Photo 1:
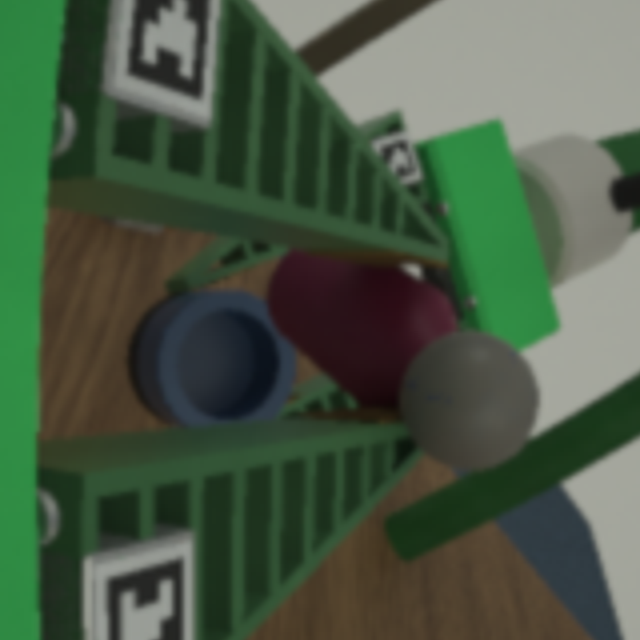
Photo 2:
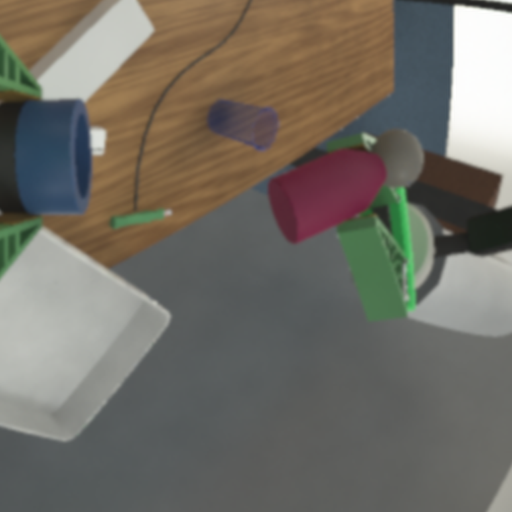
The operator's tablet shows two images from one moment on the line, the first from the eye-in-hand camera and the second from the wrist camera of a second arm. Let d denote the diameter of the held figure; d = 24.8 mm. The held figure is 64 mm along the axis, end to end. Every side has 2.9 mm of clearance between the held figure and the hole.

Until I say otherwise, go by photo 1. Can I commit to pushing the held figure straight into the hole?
No. Tilt the held figure's tail end 20° toward the top of the picture, pivoting on its leading end. Move the held figure 18 mm toward the bottom of the picture and 10 mm away from the viewer. Then push it straight in.
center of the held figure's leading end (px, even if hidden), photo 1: (321, 289)
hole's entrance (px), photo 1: (229, 364)
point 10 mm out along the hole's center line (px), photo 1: (243, 366)
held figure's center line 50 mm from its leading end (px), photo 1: (458, 392)
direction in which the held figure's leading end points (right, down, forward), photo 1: [-0.51, -0.39, 0.77]
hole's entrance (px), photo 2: (83, 156)
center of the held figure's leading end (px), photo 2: (282, 211)
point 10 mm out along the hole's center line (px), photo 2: (111, 155)
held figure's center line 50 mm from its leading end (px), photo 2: (390, 161)
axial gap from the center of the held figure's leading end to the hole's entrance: 71 mm
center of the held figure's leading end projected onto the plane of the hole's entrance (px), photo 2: (85, 214)
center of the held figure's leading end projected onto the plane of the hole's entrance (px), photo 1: (197, 295)

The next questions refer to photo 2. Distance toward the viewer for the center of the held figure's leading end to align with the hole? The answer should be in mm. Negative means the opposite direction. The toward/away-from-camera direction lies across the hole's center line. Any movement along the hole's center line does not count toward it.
+4
